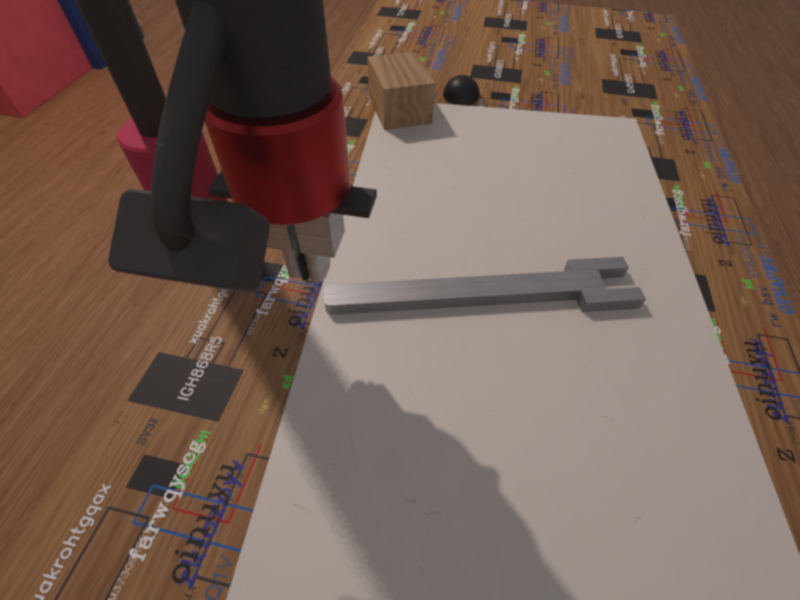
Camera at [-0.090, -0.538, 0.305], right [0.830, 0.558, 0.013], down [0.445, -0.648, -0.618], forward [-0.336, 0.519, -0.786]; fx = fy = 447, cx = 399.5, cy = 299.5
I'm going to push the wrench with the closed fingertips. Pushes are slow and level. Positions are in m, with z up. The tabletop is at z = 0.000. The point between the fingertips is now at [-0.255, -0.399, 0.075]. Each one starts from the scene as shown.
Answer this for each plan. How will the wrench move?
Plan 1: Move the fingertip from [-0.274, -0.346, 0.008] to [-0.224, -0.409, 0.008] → It slides, and turns counterclockwise by about 25° (seen from above).
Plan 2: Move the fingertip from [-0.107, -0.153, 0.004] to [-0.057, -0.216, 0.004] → It slides, and turns clockwise by about 15° (seen from above).
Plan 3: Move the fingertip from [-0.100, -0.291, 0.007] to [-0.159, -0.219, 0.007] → It slides, and turns counterclockwise by about 30° (seen from above).
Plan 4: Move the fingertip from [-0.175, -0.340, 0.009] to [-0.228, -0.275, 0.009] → It slides, and turns clockwise by about 30° (seen from above).
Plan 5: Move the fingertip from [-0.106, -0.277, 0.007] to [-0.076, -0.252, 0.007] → It slides along with almost no turn.
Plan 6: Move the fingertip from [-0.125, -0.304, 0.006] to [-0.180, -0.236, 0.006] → It slides, and turns counterclockwise by about 25° (seen from above).
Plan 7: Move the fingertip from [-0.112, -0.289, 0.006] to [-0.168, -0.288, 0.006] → It slides along with almost no turn.
